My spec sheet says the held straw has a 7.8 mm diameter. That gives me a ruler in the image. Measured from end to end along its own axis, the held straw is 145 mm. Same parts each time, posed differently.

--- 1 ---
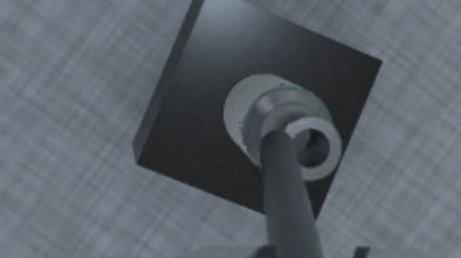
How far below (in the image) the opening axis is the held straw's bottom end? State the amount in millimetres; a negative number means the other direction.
-3
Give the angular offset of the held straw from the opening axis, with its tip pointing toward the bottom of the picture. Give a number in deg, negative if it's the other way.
-2.2
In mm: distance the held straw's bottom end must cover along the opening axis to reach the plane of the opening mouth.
Can't tell exactly when looking along the axis: roughly 20 to 52 mm. A side view would settle it.

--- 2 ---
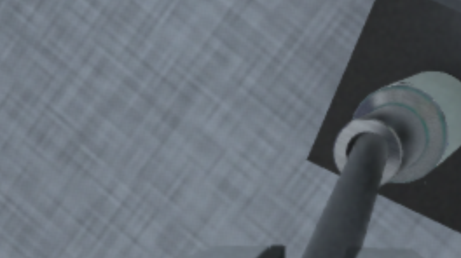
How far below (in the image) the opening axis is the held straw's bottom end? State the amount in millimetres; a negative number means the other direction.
-1
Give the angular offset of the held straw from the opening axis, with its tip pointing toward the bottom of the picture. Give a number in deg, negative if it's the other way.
-1.6
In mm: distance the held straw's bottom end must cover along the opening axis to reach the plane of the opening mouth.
Can't tell exactly when looking along the axis: roughly 0 to 27 mm. A side view would settle it.

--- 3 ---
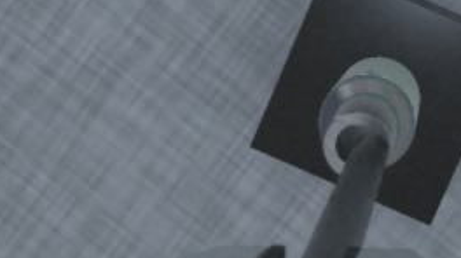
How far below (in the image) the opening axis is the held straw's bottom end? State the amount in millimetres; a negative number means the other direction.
0
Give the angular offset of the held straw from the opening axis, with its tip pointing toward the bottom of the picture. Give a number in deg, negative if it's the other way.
0.0
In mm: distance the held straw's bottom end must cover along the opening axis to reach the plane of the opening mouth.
Can't tell exactly when looking along the axis: roughly 2 to 32 mm. A side view would settle it.

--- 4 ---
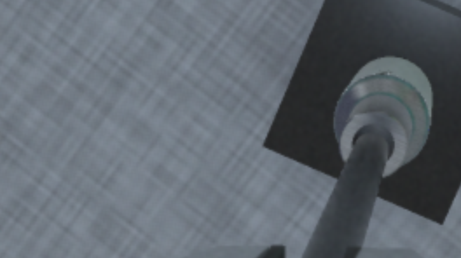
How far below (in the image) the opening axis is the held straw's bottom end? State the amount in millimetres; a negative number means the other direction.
0
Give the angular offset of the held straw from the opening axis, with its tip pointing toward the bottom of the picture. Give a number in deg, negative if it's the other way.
0.0
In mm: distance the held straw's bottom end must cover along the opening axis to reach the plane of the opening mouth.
Can't tell exactly when looking along the axis: roughly 3 to 33 mm. A side view would settle it.
